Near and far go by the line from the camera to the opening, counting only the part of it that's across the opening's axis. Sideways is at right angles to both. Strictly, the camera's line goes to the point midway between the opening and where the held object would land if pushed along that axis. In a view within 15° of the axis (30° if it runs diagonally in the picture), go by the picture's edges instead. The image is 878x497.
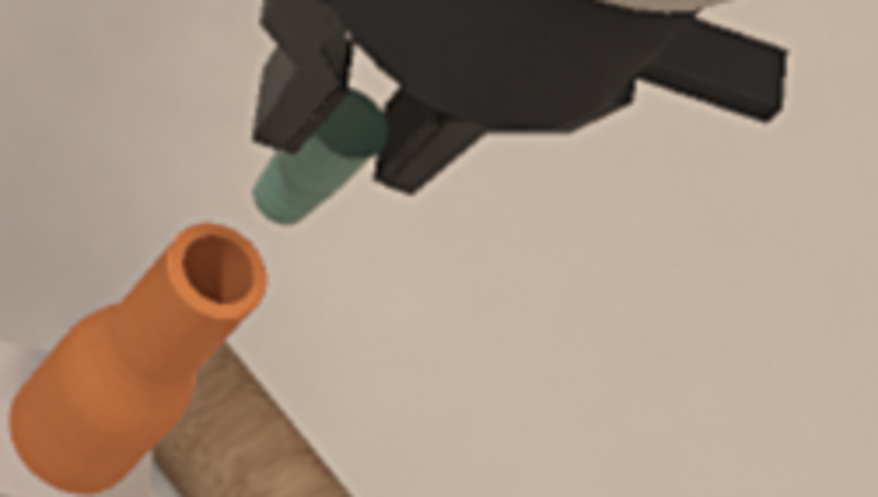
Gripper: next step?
It's lined up and straight, so push it straight in.
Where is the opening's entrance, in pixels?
[218, 269]
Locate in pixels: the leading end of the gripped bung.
[281, 198]
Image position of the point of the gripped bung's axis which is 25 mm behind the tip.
[342, 130]
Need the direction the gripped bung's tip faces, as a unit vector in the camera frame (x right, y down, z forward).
[-0.25, 0.42, 0.87]
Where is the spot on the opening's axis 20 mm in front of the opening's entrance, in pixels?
[263, 219]
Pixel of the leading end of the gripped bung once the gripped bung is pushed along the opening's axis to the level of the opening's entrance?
[217, 269]
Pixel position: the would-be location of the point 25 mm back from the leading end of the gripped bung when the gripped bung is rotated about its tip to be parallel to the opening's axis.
[342, 130]
